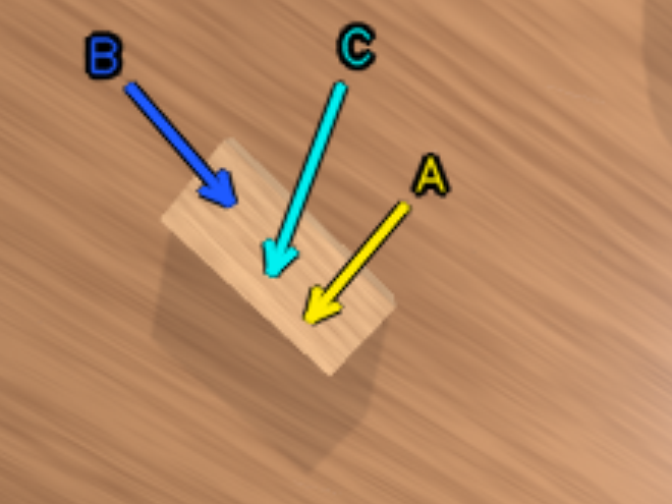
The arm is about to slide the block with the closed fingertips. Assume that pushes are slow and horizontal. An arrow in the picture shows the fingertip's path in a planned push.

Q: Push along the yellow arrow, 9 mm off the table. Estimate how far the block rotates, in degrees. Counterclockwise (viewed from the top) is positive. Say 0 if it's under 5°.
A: -49
